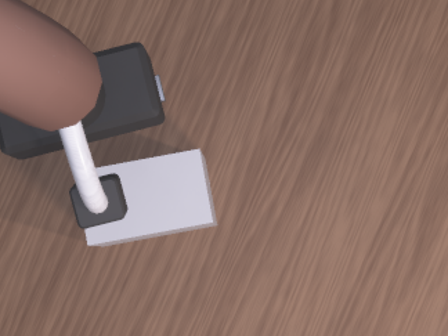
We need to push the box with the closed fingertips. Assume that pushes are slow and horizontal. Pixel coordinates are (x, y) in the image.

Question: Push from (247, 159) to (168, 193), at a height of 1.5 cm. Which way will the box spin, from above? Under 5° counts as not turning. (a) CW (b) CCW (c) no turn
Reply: c
